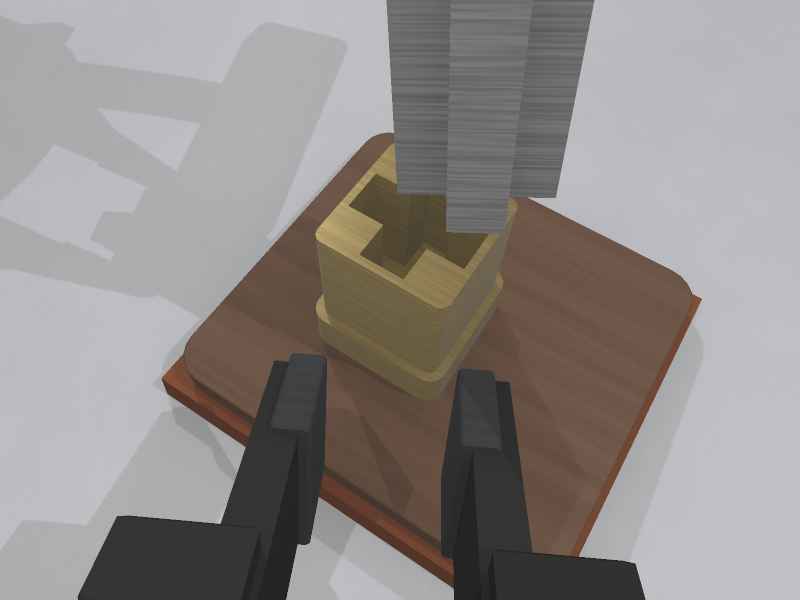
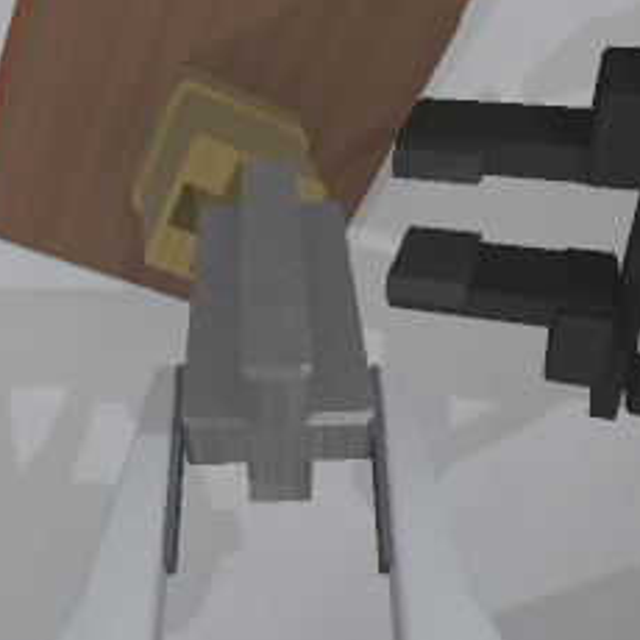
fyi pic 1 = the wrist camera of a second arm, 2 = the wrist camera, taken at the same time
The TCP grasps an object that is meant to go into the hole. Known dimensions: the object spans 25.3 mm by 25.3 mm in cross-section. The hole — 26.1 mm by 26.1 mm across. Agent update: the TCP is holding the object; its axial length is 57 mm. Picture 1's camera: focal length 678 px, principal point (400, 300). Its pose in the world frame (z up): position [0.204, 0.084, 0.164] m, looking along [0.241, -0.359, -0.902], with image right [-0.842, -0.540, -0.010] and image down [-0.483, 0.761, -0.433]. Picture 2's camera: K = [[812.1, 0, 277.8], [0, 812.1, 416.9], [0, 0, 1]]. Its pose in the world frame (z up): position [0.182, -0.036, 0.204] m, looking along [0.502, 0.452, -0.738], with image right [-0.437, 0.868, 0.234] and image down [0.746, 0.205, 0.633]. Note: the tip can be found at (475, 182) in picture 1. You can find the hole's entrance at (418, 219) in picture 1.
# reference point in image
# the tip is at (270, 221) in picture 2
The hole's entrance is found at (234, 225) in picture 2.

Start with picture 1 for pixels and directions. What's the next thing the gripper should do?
Swing the object's rear end 5° to the right and 8° nearer to the camera, pivoting on its tip. Roll it 28° clockwise, as seen from its rear end. Shift the object 9.2 mm to the left and 4.3 mm further from the camera. Then slide it straight in.

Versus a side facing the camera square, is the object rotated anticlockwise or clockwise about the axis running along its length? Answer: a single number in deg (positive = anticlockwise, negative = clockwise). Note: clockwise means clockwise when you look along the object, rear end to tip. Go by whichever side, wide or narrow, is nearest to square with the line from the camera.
2
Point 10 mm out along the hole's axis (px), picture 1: (421, 186)
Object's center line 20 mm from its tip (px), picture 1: (482, 77)
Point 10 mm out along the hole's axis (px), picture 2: (240, 247)
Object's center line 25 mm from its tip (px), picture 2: (273, 301)
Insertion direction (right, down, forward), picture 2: [-0.16, -0.61, 0.77]
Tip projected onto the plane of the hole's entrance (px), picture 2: (256, 182)
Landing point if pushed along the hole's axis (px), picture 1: (463, 244)
